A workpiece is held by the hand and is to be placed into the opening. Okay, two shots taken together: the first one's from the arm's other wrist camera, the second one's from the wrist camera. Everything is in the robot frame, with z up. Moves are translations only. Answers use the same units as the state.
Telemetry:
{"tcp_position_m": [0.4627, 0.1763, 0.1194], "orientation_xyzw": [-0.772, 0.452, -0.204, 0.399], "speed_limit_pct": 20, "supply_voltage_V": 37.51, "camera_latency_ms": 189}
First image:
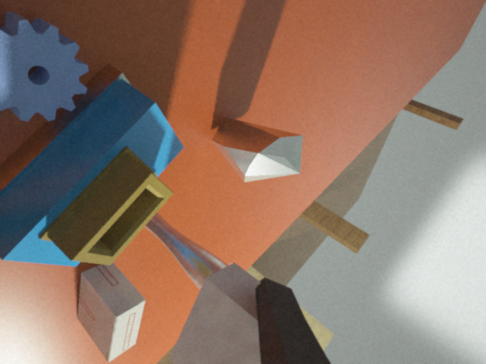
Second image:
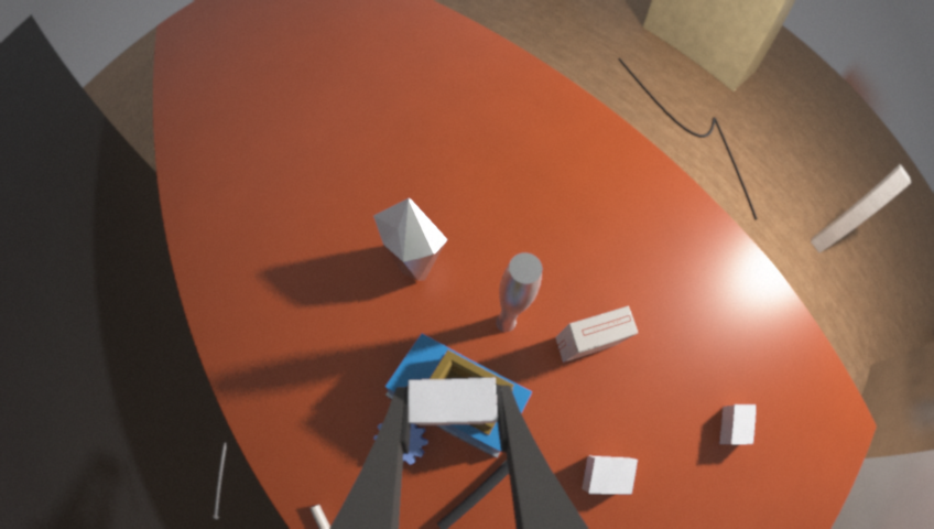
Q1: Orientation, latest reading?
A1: [-0.772, 0.452, -0.204, 0.399]

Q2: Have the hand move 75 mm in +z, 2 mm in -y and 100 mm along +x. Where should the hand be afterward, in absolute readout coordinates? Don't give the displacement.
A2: [0.5627, 0.1743, 0.1944]
